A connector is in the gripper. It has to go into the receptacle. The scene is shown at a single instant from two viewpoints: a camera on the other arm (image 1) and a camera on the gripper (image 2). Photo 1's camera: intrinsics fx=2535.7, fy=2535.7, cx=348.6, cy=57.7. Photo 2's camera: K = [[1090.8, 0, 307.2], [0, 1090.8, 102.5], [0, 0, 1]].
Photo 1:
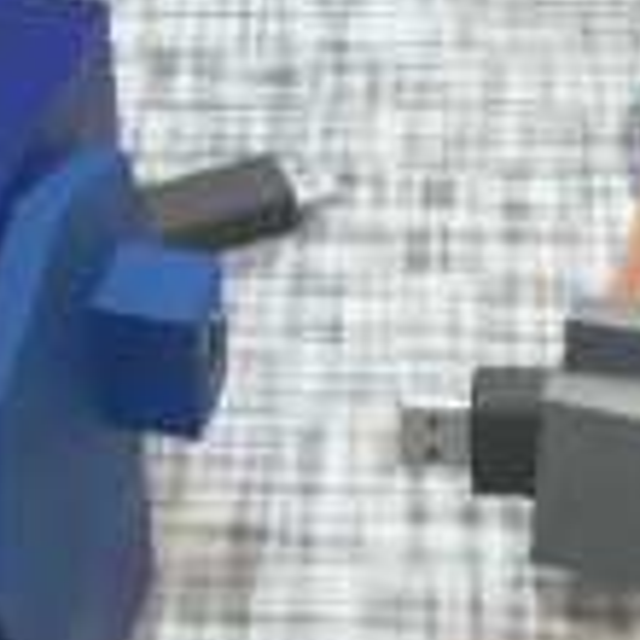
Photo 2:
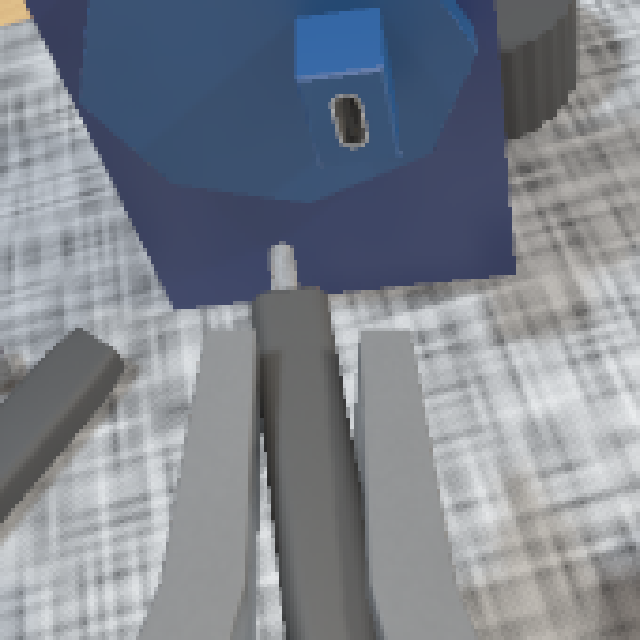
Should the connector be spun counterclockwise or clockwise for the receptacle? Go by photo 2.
Counterclockwise
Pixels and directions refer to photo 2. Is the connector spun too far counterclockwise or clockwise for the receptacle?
Clockwise
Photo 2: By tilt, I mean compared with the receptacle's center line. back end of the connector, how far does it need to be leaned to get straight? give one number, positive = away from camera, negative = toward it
+3.4°
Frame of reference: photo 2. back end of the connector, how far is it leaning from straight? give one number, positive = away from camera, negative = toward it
-3.4°
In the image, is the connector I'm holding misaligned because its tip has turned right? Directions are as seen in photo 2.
No
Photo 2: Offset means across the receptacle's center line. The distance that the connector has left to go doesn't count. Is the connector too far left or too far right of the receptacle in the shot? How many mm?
Left, 7.8 mm
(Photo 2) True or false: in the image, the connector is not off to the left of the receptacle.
False
